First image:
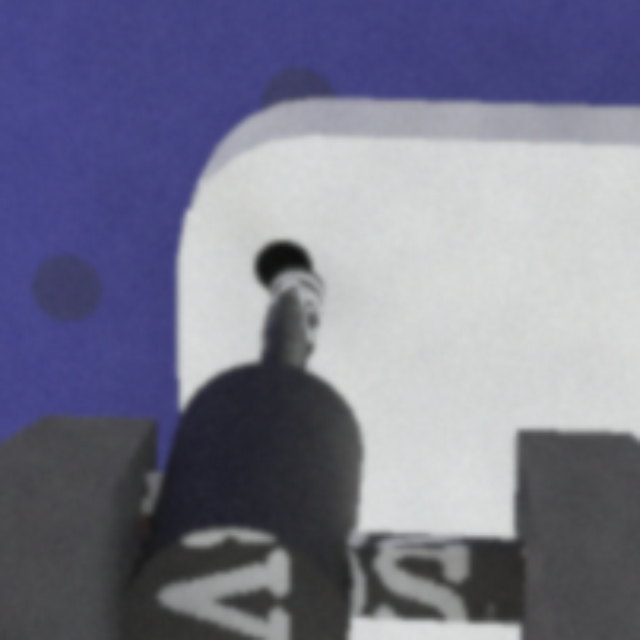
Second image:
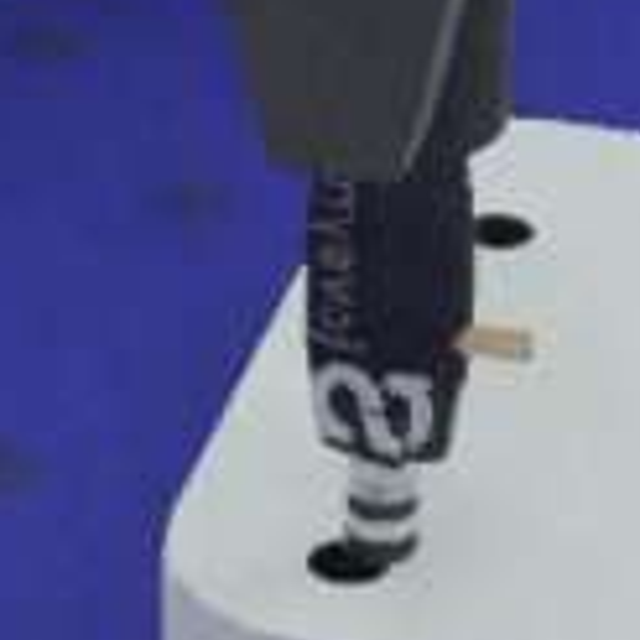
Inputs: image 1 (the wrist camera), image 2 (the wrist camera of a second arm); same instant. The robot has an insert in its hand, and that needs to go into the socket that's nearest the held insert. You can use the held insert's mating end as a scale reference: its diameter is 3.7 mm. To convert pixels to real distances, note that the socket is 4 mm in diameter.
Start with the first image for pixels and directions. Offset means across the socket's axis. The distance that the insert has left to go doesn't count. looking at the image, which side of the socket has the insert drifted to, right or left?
right
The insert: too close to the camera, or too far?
Too far
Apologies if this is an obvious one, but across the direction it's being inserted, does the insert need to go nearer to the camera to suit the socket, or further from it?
nearer
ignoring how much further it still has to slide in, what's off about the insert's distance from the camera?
it's too far
